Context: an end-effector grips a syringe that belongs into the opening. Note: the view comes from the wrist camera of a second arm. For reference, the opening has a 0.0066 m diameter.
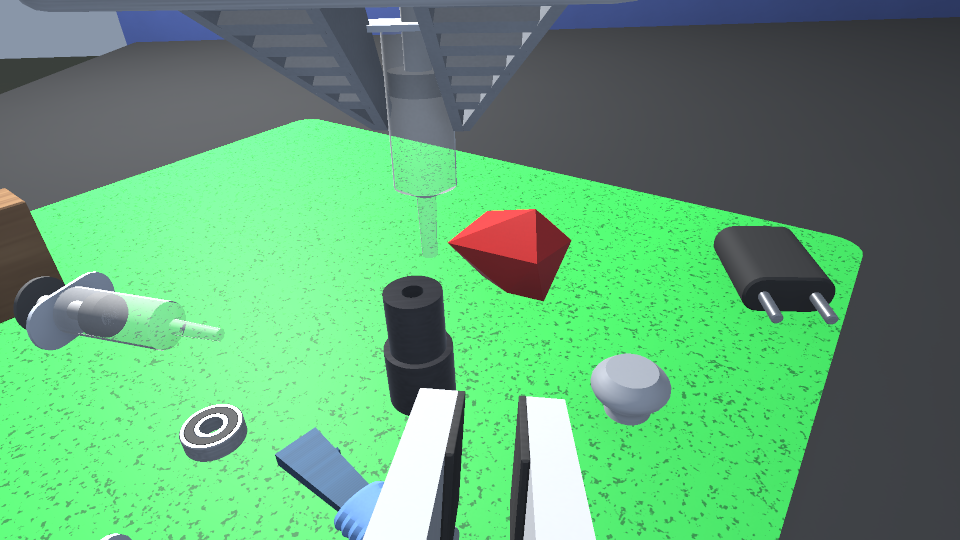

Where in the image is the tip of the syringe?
(430, 254)
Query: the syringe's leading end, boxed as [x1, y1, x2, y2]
[422, 251, 437, 258]
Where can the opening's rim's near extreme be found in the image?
(412, 297)
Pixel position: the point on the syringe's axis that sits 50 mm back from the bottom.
(419, 87)
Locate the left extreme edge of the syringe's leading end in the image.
(422, 255)
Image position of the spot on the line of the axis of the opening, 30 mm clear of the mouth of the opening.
(402, 199)
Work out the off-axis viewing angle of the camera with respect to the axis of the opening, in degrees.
56.8°
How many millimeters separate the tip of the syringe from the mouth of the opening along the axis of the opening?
6 mm
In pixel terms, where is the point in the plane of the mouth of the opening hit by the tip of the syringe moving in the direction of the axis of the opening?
(431, 271)
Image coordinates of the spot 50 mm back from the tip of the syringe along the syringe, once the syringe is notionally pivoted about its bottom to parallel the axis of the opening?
(416, 90)
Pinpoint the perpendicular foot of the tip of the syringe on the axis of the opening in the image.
(410, 274)
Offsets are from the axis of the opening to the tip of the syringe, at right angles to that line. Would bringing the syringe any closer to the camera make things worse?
No
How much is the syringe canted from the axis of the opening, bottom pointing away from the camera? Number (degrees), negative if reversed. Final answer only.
-3.8
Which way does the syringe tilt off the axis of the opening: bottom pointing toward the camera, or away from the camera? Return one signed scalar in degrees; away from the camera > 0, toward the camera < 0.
-3.8
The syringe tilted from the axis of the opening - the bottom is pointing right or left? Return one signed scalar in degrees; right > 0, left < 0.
-1.1
